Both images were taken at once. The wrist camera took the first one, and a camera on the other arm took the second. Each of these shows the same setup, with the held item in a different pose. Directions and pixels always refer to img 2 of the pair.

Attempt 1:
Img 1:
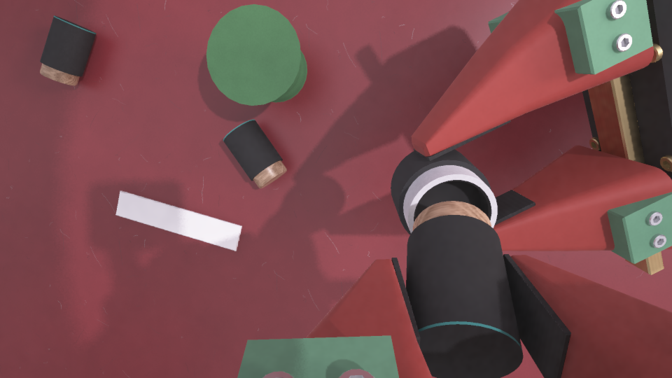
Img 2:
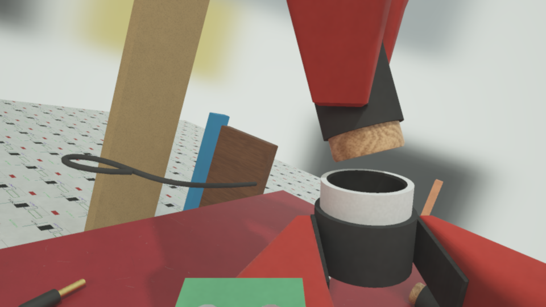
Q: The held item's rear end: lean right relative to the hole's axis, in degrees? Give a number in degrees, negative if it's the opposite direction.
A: -17.7
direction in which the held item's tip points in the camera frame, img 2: [0.23, 0.97, -0.08]

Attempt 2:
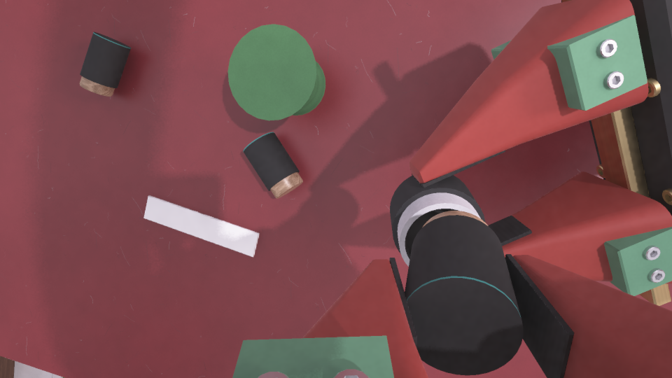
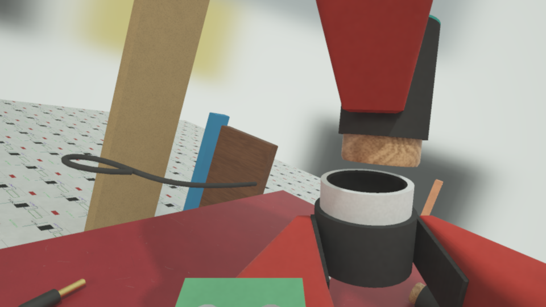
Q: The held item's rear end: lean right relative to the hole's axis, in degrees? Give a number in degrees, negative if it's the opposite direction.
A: 1.6
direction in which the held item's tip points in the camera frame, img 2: [-0.08, 1.00, 0.06]
